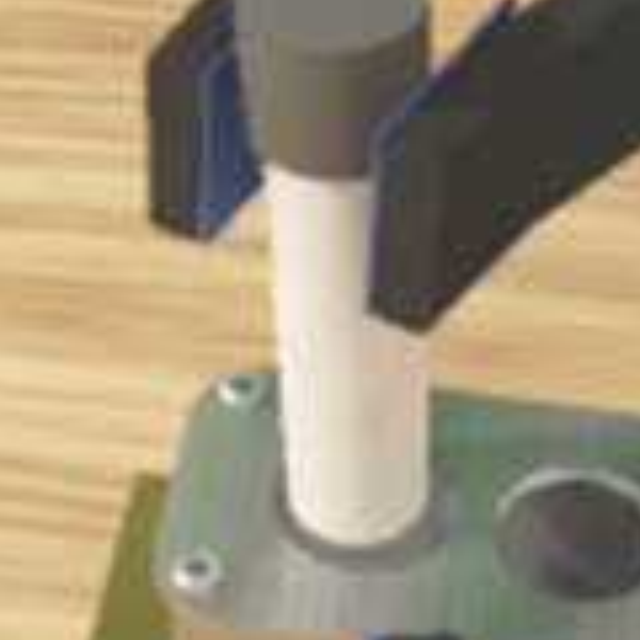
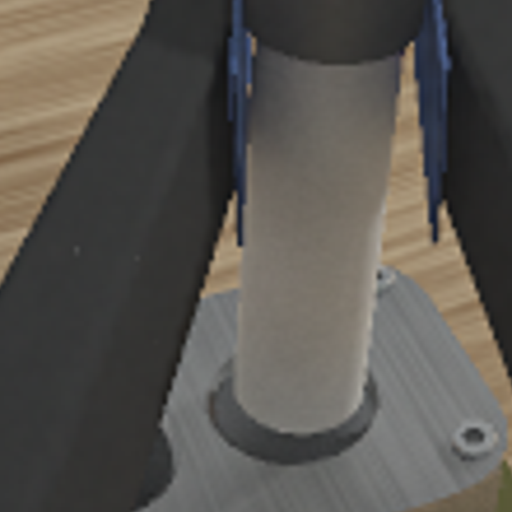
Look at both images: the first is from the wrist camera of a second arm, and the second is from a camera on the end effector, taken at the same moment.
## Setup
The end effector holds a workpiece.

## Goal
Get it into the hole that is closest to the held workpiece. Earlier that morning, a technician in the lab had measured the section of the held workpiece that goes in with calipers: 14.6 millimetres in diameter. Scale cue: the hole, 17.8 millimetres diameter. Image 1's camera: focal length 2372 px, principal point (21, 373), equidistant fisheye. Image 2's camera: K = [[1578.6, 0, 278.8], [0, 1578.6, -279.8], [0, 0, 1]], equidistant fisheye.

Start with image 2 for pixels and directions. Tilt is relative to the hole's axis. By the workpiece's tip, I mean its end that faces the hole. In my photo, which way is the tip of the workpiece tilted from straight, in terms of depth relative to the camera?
Toward the camera

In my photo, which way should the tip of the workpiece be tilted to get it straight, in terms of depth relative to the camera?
Away from the camera

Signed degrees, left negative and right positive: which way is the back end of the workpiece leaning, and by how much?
+4°

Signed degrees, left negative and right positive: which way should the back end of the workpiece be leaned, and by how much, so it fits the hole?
-4°
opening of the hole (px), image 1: (365, 503)
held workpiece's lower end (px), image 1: (359, 498)
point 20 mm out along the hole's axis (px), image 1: (377, 369)
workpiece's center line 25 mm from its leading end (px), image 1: (351, 331)
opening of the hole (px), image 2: (292, 399)
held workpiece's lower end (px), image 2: (298, 392)
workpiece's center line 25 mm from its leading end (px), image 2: (312, 229)
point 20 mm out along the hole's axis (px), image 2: (291, 279)
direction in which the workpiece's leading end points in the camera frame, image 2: [-0.05, 0.93, 0.37]
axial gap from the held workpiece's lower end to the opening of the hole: 0.0008 m
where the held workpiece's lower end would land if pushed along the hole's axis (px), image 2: (298, 397)
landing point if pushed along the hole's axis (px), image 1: (359, 503)

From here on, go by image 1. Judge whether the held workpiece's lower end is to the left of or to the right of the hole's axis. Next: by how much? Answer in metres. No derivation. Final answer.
0.0007 m left

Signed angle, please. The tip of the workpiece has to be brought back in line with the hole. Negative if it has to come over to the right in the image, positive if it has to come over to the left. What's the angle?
5°

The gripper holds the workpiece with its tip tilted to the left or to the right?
The tip is tilted to the right.
